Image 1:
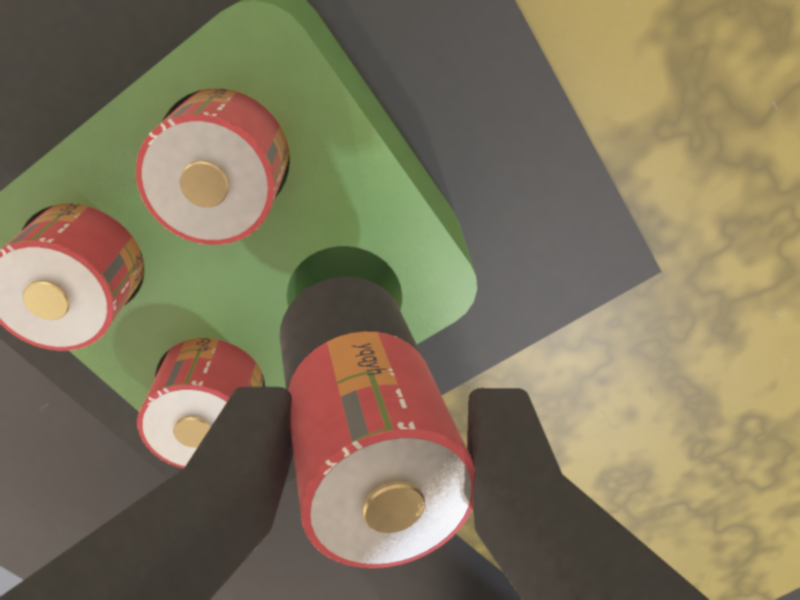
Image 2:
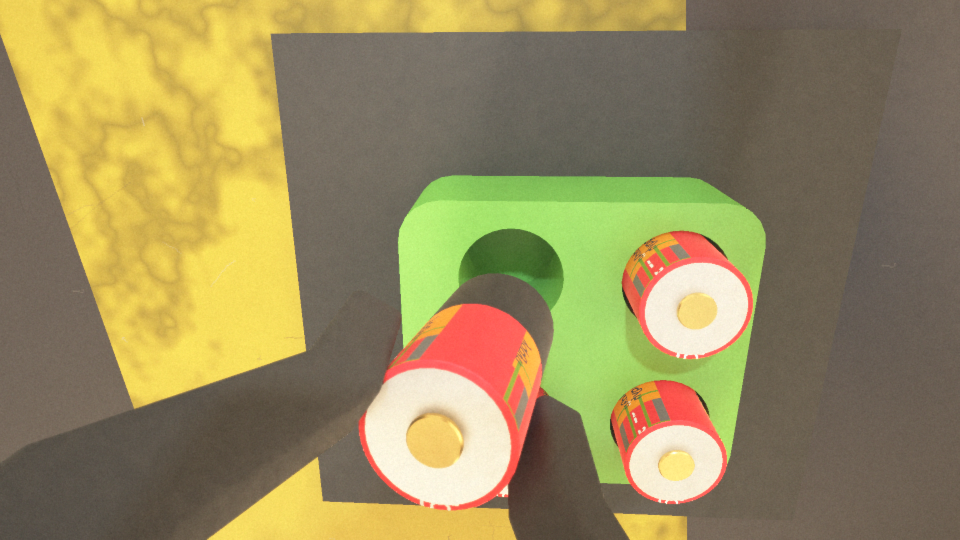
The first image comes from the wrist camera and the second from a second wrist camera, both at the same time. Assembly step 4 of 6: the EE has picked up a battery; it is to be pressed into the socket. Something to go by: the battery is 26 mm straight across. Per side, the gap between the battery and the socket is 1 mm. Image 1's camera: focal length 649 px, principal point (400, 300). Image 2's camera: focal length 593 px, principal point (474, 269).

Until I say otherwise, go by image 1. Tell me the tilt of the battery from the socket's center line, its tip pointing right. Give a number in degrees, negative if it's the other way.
-10

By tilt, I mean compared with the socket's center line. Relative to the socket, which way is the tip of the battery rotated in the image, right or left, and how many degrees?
Left, 10 degrees

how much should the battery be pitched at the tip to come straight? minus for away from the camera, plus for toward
+3°

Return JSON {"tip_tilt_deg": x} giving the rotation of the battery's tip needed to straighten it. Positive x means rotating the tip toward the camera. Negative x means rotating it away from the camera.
{"tip_tilt_deg": 3}

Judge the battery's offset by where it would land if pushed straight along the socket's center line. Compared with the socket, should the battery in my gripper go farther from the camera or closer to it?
It should go farther from the camera.
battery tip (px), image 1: (342, 332)
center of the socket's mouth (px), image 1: (344, 298)
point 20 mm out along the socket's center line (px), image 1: (341, 343)
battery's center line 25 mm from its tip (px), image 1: (362, 402)
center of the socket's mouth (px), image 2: (510, 279)
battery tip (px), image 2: (498, 326)
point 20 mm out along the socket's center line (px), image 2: (510, 309)
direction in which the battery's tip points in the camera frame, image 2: [0.23, -0.25, 0.94]
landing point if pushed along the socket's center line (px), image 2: (500, 290)
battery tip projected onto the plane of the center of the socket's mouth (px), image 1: (345, 282)

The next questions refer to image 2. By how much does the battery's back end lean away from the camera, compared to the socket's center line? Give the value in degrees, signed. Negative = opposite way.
-4
